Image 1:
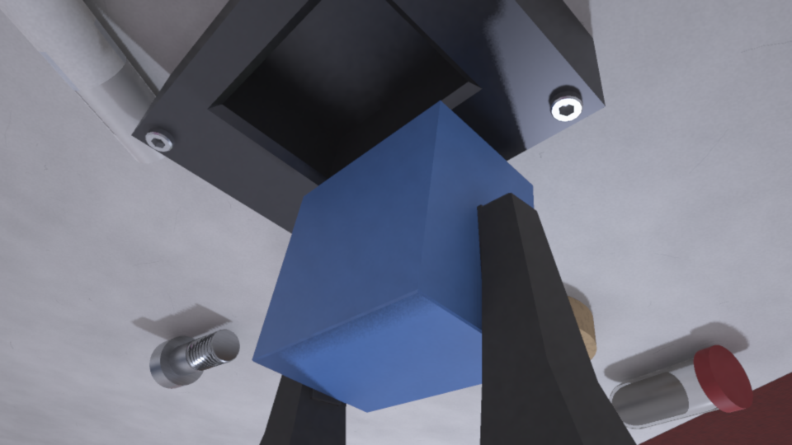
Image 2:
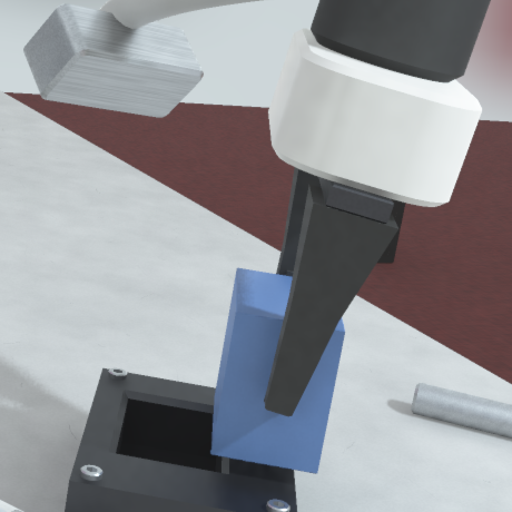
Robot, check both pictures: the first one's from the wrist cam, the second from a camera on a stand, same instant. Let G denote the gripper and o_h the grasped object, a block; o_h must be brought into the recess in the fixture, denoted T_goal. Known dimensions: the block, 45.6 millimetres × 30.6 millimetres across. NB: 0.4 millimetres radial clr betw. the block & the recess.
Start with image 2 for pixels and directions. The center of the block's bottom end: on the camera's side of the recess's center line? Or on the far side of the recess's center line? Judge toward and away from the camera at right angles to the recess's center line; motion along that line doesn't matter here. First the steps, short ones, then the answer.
Image 2: leading end at [262, 433], recess at [173, 429]
Image 1: leading end at [412, 190], recess at [336, 99]
Let g be the gap along the axis, d the offset away from image 2's camera, and s the offset to the right in image 2
s ≈ 27.0 mm
In image 2 it looks 3.7 mm out along the axis: 0.92 g + 0.39 d - 0.01 s = 3.7
In image 1 it looks 14.0 mm out along the axis: 0.65 g - 0.67 d + 0.36 s = 14.0
Solving: g = 5.0 mm, d = -1.6 mm
Final answer: Camera's side
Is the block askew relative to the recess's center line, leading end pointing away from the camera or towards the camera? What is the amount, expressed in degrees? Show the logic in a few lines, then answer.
Leading end at [262, 433]
30 mm back along its center line: [279, 340]
If it were straight, that would be at [279, 340]
The difference has a component of 0.0 px away from the camera
At about 1.08 px/mm, that's 0.0 / 1.08 = 0.0 mm
Its back end leans asin(0.0 / 30) = 0° that way
Final answer: 0°
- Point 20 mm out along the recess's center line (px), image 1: [315, 166]
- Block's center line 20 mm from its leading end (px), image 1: [402, 259]
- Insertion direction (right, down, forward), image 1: [0.12, -0.77, 0.62]
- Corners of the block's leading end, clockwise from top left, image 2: [214, 396], [309, 413], [317, 474], [210, 455]
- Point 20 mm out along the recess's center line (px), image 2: [183, 368]
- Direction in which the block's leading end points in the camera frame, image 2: [-0.13, 0.96, 0.24]
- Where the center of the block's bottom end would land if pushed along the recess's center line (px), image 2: [259, 448]
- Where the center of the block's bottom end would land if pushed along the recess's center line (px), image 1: [414, 174]
